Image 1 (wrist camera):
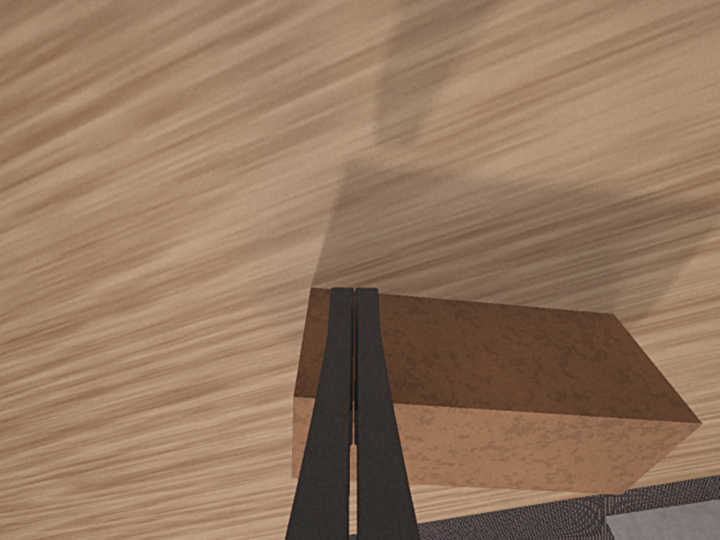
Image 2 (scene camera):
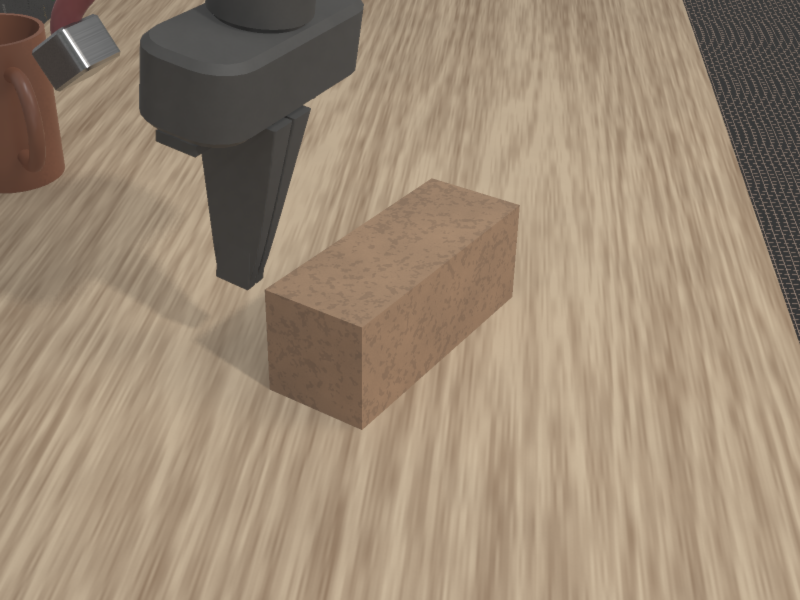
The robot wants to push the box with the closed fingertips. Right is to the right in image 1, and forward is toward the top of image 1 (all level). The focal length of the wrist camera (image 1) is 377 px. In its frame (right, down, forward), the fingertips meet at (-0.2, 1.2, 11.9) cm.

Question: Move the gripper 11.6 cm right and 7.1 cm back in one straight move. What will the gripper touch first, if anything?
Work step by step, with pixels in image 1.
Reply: Path of the gripper's tip: (354, 307) to (626, 430)
Height above the table: 4.6 cm to 4.6 cm
After 4.0 cm, a finger hits the box at (435, 406).
Answer: The box
